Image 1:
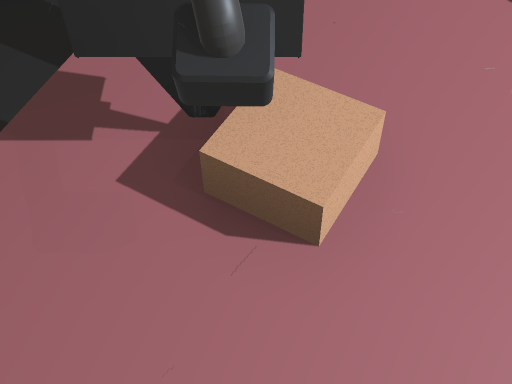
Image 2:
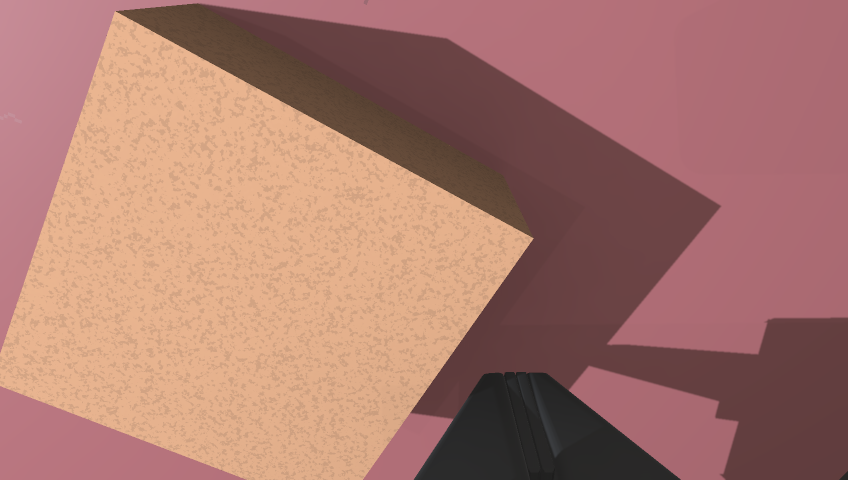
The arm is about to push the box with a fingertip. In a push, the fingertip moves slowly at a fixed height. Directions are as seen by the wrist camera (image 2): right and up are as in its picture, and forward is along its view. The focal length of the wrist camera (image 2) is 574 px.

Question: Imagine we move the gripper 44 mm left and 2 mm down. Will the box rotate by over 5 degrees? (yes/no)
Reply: yes
